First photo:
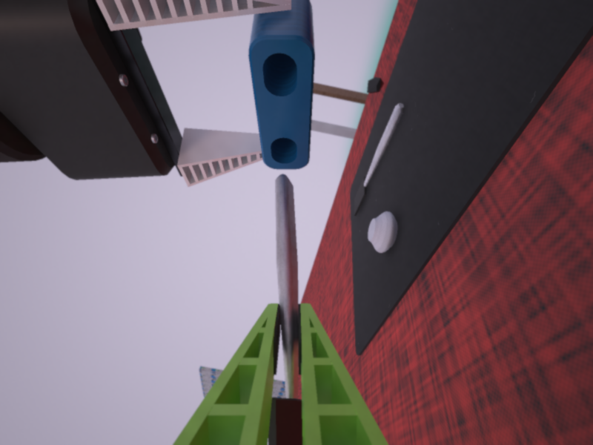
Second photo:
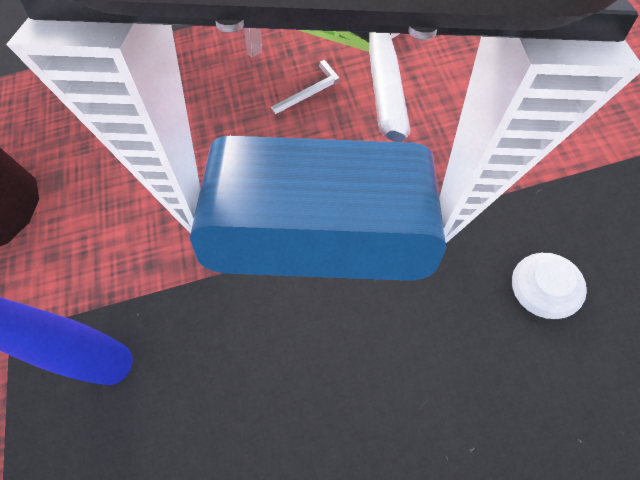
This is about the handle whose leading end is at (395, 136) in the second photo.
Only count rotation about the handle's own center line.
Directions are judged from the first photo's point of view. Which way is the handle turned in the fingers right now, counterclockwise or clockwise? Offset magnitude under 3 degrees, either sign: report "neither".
counterclockwise
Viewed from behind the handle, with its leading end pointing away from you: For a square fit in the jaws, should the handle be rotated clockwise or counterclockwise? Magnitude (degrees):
24.3 degrees clockwise
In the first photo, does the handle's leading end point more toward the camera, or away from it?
away
